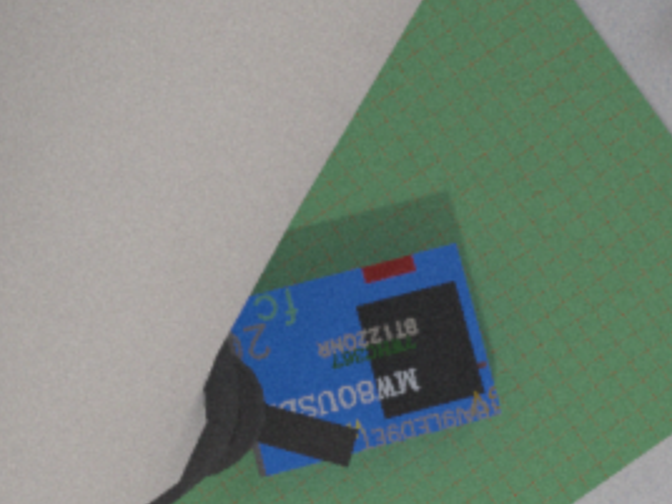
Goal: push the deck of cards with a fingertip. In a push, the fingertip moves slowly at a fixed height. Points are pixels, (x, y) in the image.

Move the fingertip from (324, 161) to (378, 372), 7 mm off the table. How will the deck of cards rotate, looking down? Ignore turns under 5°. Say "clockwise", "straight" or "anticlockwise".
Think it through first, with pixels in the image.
In the image, it goes mostly down.
The center of mass is at (359, 359).
The push's line passes right of the center of mass.
Pushing down, right of the center of mass, turns it clockwise.
Answer: clockwise
